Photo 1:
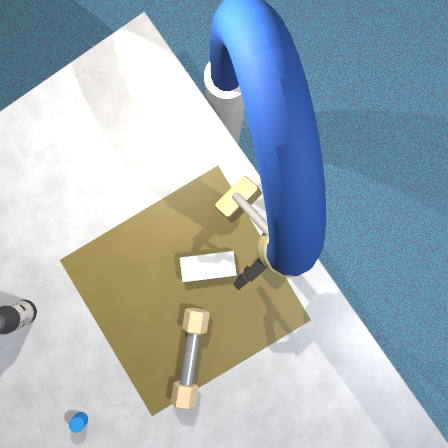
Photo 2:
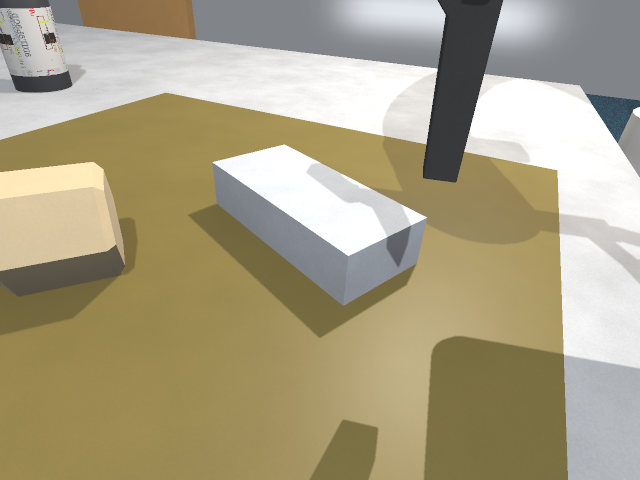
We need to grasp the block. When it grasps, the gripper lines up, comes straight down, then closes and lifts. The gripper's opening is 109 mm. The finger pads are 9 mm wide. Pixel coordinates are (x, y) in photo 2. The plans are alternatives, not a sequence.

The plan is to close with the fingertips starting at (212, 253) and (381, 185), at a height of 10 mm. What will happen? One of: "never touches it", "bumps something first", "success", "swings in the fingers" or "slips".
success

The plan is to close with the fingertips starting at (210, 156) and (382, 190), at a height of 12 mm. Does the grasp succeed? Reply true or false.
false

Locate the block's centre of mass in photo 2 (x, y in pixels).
(308, 209)
